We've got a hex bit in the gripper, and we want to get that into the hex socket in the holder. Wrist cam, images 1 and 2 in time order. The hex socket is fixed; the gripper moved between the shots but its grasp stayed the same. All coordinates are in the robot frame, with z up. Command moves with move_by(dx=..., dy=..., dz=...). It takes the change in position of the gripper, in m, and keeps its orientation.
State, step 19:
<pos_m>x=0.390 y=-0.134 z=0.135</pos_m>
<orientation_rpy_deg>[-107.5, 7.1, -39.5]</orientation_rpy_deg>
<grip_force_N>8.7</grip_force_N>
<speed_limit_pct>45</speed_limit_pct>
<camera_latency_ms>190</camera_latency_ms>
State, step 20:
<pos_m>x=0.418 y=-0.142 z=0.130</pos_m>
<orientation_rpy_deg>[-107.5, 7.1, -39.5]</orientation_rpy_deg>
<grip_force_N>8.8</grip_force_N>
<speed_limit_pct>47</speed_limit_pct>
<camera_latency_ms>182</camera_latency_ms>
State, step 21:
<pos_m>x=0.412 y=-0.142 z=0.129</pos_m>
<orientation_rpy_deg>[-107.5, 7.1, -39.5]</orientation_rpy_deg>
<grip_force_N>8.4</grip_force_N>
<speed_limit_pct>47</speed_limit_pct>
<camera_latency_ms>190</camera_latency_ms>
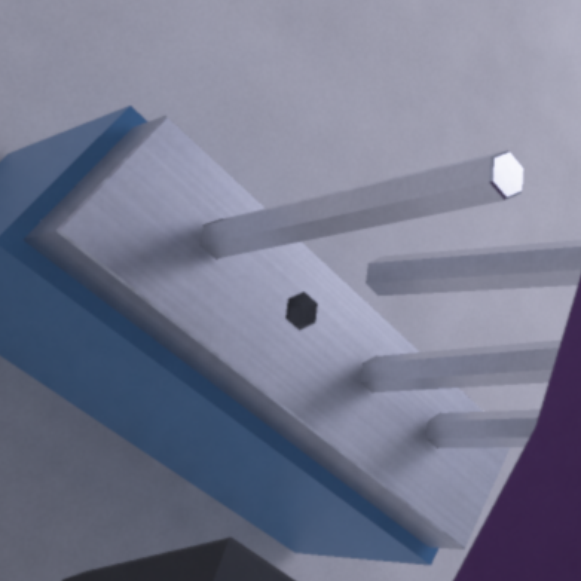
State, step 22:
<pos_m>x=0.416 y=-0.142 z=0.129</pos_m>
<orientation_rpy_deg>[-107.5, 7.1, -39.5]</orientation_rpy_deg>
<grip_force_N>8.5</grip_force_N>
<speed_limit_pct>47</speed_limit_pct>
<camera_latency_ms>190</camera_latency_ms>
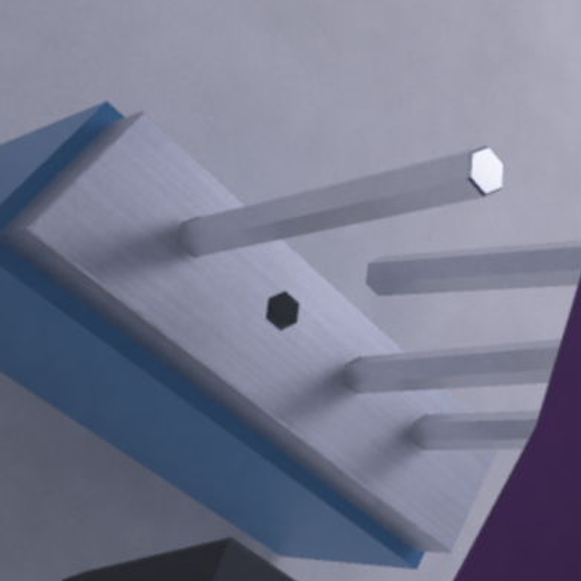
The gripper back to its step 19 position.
move_by(dx=-0.026, dy=0.008, dz=0.006)

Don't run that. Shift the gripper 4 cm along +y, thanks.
move_by(dx=0.000, dy=0.040, dz=0.000)

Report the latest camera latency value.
190 ms
